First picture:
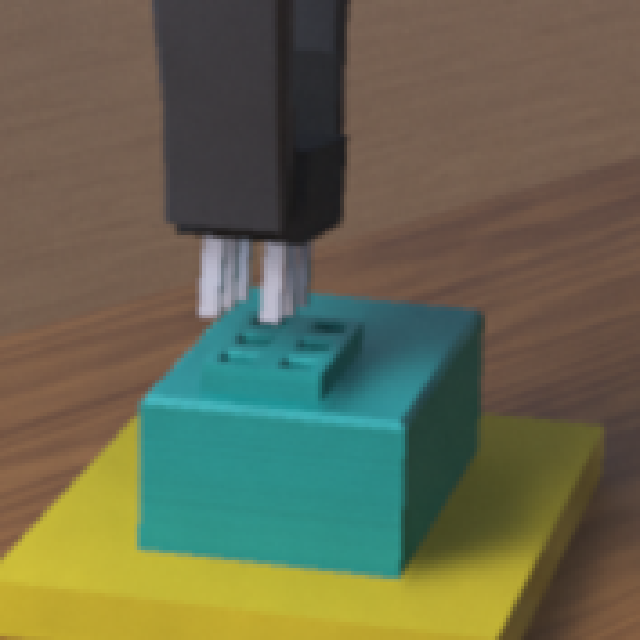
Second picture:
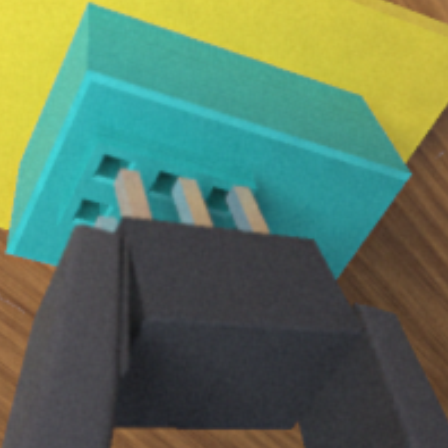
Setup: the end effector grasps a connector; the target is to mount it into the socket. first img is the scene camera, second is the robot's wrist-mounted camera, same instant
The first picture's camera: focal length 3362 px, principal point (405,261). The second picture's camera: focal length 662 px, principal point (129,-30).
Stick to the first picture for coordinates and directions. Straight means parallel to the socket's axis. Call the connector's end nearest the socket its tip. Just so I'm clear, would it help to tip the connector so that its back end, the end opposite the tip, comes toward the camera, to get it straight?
Yes
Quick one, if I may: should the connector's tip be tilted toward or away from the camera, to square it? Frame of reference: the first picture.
Away
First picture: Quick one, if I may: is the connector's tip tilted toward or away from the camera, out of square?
Toward
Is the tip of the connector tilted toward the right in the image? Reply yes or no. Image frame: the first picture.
no
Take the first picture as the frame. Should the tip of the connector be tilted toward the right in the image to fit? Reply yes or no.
yes
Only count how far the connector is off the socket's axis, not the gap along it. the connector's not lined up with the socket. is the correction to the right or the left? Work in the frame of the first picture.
to the right
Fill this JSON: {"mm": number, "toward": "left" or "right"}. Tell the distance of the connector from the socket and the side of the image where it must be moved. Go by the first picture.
{"mm": 5.8, "toward": "right"}
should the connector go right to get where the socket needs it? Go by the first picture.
yes
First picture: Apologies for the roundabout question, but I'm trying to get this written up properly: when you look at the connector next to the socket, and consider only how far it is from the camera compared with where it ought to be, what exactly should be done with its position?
Move it closer to the camera
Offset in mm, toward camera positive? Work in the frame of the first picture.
-1.5 mm
